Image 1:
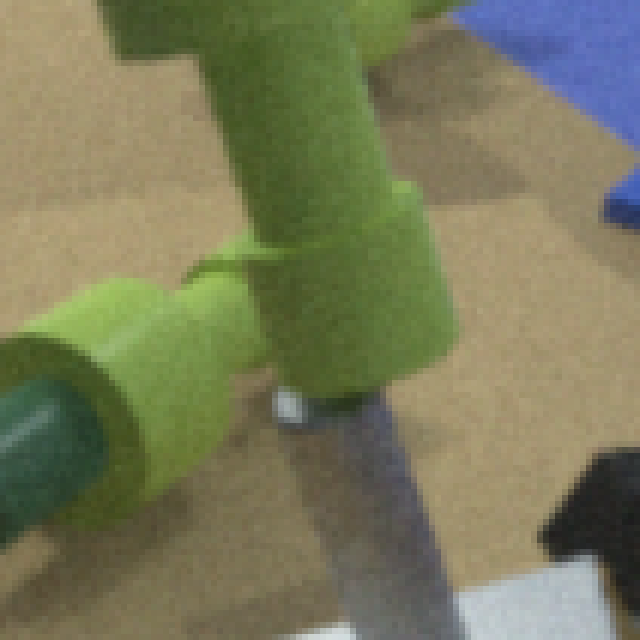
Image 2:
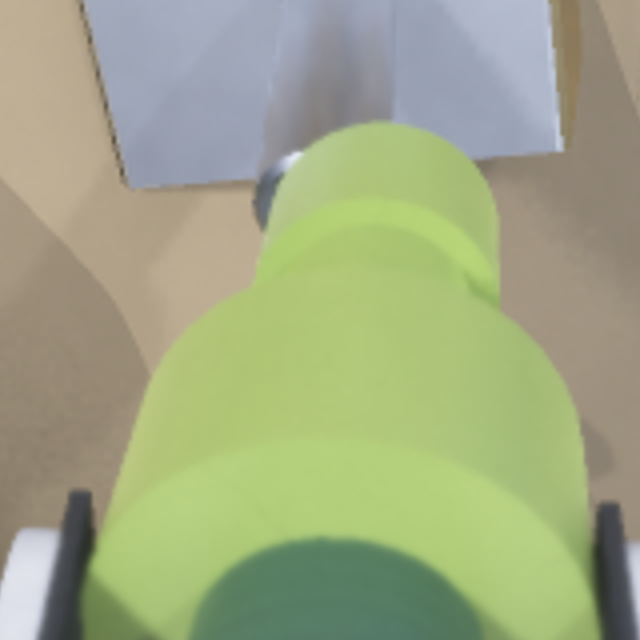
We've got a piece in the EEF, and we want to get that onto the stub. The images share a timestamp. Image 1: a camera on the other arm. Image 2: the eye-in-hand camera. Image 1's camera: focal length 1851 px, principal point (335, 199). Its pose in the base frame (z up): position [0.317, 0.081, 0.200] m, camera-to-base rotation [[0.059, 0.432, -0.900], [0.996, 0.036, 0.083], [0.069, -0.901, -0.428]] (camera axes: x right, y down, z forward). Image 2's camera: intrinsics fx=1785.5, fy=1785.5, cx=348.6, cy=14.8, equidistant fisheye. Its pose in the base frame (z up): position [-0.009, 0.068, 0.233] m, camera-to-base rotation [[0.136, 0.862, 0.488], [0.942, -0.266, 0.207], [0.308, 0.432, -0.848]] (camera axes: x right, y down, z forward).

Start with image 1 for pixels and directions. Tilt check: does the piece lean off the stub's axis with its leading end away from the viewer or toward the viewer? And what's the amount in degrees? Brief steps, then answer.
Leading end at (369, 356)
30 mm back along its center line: (302, 143)
If it were straight, that would be at (302, 159)
The difference has a component of 18.2 px away from the viewer
At about 3.2 px/mm, that's 18.2 / 3.2 = 5.7 mm
Its rear end leans asin(5.7 / 30) = 11° that way, so its leading end points toward the viewer
So: toward, 11 degrees
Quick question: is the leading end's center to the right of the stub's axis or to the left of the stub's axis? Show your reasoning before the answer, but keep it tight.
Leading end at (369, 356), stub at (324, 391)
Gap along the axis ≈ 3.3 mm
Pushed straight on, it lands at (376, 377)
Its miss has a component of 54.3 px to the right
Scale that way ≈ 7.57 px/mm
Offset = 54.3 / 7.57 = 7.2 mm
So: right
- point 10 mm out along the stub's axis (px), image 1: (301, 328)
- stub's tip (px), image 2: (320, 212)
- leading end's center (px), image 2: (384, 226)
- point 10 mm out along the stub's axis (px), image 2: (314, 266)
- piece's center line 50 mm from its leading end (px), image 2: (356, 478)
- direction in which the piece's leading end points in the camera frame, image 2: [0.06, -0.32, 0.94]
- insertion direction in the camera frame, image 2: [0.04, -0.50, 0.87]
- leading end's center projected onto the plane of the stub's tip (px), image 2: (385, 209)
